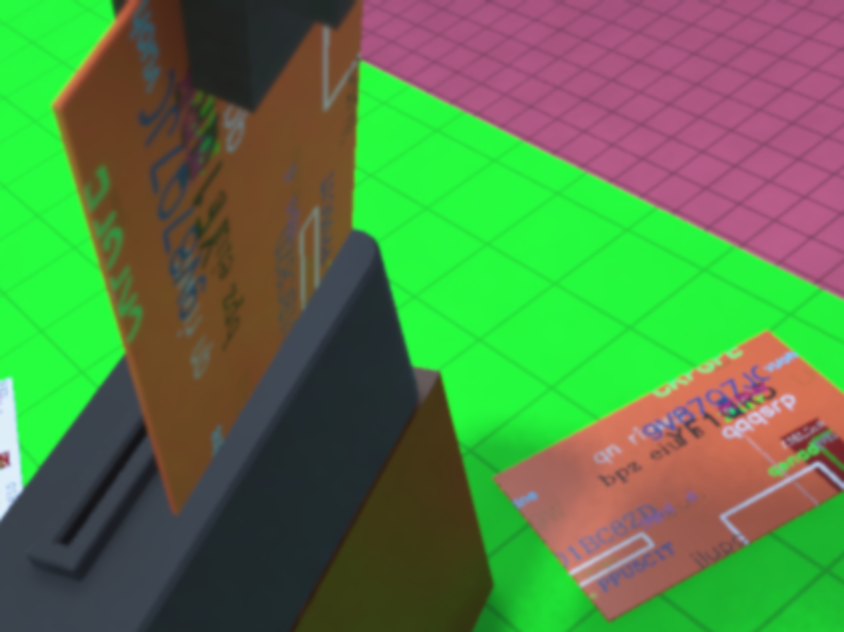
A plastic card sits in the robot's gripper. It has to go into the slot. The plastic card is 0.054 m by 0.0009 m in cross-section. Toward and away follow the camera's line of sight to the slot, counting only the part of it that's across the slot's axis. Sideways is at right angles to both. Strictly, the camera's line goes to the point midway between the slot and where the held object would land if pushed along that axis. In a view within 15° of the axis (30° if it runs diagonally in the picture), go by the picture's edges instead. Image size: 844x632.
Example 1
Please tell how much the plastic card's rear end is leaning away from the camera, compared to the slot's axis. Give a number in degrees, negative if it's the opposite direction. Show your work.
If it were straight, the plastic card would be seen about 49° from end-on
It's seen about 28° from end-on
Its rear end leans 49 - 28 = 21° nearer to the camera, so its tip points further from the camera
So: -21
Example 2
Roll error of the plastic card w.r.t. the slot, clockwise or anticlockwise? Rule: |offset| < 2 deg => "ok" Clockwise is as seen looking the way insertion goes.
Clockwise
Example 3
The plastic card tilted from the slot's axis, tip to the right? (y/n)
No
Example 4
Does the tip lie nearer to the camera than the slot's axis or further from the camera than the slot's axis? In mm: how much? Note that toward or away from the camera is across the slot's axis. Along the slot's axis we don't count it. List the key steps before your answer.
Tip at (267, 363), slot at (154, 410)
Gap along the axis ≈ 12.6 mm
Pushed straight in, it lands at (289, 420)
Its miss has a component of 64.4 px nearer to the camera
Scale that way ≈ 4.29 px/mm
Offset = 64.4 / 4.29 = 15.0 mm
So: Nearer, 15.0 mm
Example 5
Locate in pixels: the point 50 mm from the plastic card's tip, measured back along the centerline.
(250, 148)
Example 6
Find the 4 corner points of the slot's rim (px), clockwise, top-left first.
(229, 296), (240, 297), (68, 543), (57, 539)
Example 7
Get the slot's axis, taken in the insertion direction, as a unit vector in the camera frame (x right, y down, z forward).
[0.24, 0.63, 0.74]
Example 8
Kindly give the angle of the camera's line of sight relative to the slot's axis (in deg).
49 deg
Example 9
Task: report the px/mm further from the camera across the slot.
4.1
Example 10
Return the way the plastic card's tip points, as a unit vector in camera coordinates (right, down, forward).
[0.00, 0.39, 0.92]
